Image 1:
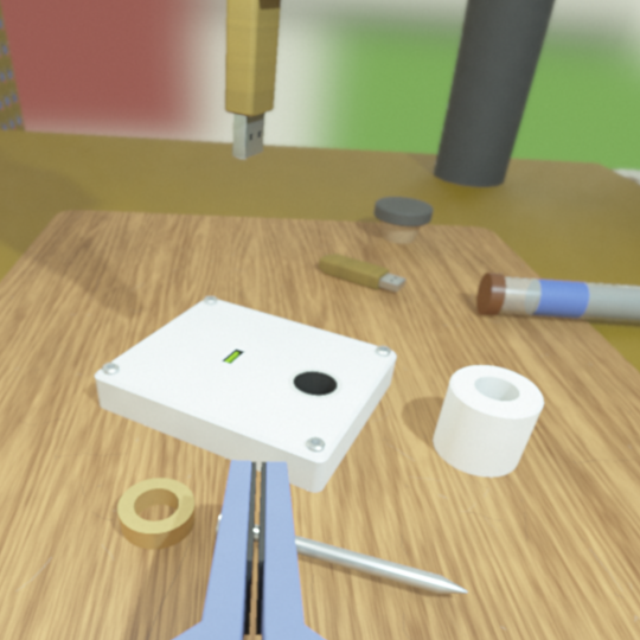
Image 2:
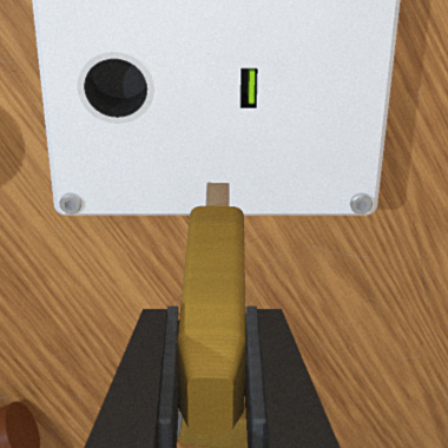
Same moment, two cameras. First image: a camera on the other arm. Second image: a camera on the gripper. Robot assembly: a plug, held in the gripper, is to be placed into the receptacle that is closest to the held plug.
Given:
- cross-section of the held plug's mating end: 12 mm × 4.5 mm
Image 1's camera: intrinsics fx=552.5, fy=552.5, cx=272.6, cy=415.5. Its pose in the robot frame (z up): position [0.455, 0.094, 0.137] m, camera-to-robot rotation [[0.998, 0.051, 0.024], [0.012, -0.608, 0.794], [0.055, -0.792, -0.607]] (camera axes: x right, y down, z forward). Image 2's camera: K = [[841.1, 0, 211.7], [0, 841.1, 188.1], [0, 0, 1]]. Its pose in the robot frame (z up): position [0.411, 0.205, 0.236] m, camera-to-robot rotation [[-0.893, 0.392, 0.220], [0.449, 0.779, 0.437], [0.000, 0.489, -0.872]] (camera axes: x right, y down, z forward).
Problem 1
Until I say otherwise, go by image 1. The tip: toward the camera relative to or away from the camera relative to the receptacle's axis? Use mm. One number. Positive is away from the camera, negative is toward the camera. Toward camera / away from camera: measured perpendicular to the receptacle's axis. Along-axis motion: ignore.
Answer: -11.8
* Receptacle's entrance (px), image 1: (233, 356)
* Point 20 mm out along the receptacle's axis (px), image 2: (251, 118)
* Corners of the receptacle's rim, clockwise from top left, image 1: (220, 361), (235, 348), (245, 351), (230, 364)
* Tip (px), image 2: (218, 209)
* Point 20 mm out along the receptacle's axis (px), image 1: (234, 312)

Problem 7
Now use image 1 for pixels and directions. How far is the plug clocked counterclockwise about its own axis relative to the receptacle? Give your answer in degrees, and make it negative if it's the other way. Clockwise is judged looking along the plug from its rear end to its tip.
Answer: 0
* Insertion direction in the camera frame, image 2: [0.00, -0.49, 0.87]
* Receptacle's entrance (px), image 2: (248, 88)
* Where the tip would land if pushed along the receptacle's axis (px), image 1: (242, 371)
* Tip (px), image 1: (248, 154)

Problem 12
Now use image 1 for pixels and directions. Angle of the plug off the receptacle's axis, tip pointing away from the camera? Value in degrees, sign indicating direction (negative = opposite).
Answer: 1

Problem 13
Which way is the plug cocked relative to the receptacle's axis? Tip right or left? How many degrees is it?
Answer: 1° left
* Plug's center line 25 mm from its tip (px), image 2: (215, 284)
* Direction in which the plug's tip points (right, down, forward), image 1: [-0.07, 0.78, 0.62]
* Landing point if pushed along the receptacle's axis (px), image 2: (216, 60)
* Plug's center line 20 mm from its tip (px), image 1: (251, 80)
